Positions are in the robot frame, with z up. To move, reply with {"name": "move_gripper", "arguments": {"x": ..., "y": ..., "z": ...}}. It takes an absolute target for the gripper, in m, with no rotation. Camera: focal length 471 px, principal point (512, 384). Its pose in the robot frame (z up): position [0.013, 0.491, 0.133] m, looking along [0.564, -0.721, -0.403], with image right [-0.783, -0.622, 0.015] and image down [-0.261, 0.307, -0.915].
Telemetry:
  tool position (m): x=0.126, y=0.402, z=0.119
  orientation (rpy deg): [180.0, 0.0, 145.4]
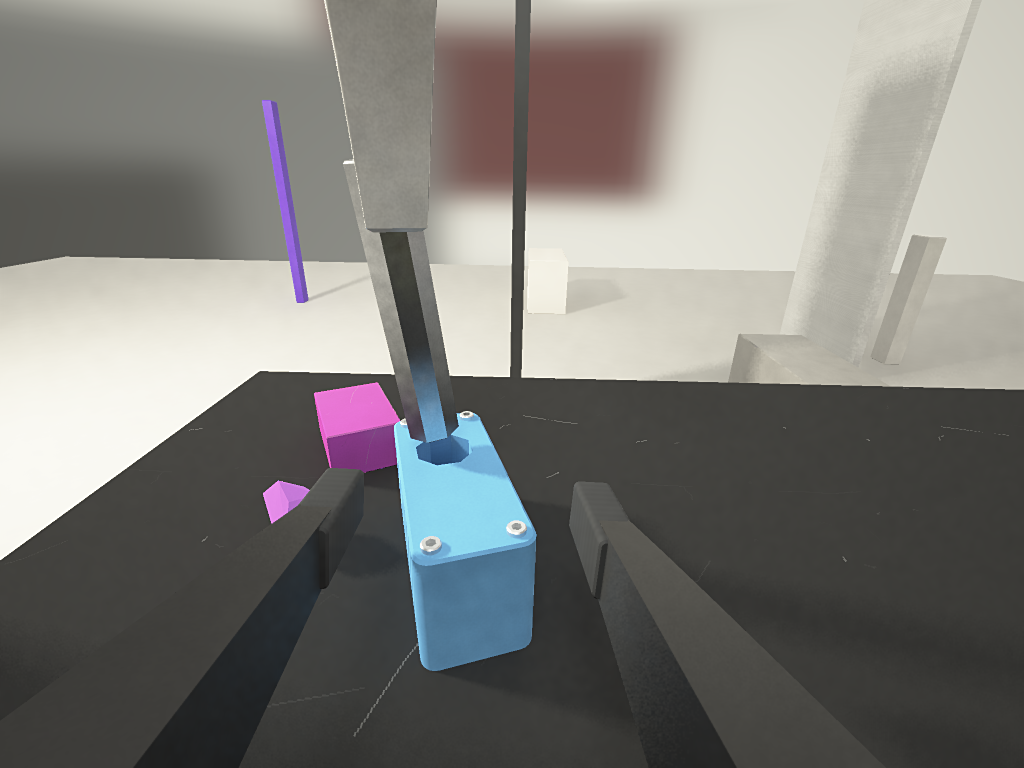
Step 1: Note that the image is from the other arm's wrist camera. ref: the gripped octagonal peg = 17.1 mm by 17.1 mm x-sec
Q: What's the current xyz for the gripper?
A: x=0.126, y=0.402, z=0.119

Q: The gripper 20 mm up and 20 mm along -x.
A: {"name": "move_gripper", "arguments": {"x": 0.106, "y": 0.402, "z": 0.139}}

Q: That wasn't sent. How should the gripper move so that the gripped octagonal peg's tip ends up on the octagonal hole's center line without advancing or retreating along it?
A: {"name": "move_gripper", "arguments": {"x": 0.124, "y": 0.399, "z": 0.119}}
